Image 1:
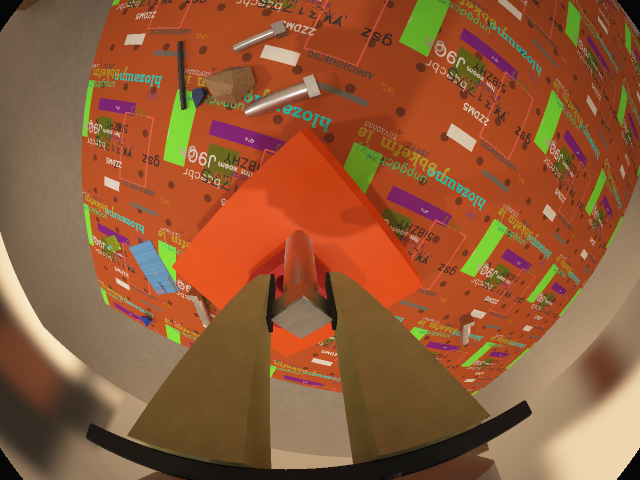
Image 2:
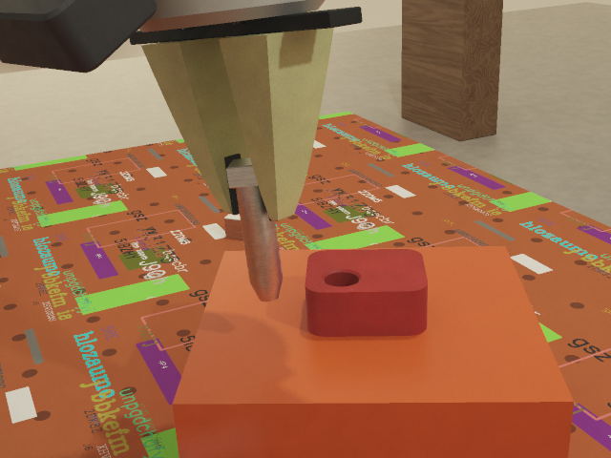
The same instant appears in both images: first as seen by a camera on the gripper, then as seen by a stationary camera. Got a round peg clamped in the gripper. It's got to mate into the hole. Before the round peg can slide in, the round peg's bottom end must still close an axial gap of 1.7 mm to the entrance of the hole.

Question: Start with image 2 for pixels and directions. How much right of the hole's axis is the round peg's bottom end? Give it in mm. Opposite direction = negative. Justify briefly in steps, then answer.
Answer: Leading end at (268, 298), hole at (341, 277)
Gap along the axis ≈ 1.7 mm
Pushed straight in, it lands at (269, 301)
Its miss has a component of 73.2 px left
Scale that way ≈ 2.11 px/mm
Offset = 73.2 / 2.11 = 34.7 mm
Answer: -34.7
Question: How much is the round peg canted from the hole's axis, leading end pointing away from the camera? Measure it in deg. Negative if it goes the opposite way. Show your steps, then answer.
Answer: Leading end at (268, 298)
50 mm back along its center line: (253, 193)
If it were straight, that would be at (262, 196)
The difference has a component of 4.6 px farther from the camera
At about 0.8 px/mm, that's 4.6 / 0.8 = 5.7 mm
Its tail end leans asin(5.7 / 50) = 7° that way, so its leading end points closer to the camera
Answer: -7
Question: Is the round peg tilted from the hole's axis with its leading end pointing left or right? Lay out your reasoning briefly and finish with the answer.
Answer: Leading end at (268, 298)
50 mm back along its center line: (253, 193)
If it were straight, that would be at (262, 196)
The difference has a component of 8.6 px left
At about 2.28 px/mm, that's 8.6 / 2.28 = 3.8 mm
Its tail end leans asin(3.8 / 50) = 4° that way, so its leading end points right
Answer: Right
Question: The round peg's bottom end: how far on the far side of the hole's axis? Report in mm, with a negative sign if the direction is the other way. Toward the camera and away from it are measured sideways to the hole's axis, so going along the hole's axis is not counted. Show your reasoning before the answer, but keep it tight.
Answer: Image 2: leading end at (268, 298), hole at (341, 277)
Image 1: leading end at (298, 236), hole at (287, 285)
Let g be the gap along the axis, d the offset away from image 2's camera, and s the offset to the right in image 2
s ≈ -34.7 mm
In image 2 it looks -8.6 mm out along the axis: 0.9 g + 0.44 d + 0.02 s = -8.6
In image 1 it looks -0.5 mm across the axis (right is positive): 0.86 d - 0.51 s = -0.5
Solving: g = 1.6 mm, d = -21.2 mm
Answer: -21.2
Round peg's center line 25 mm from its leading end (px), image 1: (299, 260)
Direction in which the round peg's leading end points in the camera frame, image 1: [-0.09, -0.50, 0.86]
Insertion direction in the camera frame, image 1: [0.04, -0.48, 0.88]
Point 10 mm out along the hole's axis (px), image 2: (340, 258)
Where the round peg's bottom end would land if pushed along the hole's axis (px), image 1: (299, 235)
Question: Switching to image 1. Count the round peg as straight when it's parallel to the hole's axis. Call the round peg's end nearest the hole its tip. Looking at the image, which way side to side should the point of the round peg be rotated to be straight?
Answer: Right
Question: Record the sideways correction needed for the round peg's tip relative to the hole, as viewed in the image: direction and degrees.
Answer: Right, 8°
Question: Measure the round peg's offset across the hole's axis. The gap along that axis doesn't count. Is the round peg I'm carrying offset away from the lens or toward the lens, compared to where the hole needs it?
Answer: It's offset toward the lens.
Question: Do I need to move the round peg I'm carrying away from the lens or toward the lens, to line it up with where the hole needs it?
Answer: I need to move it away from the lens.
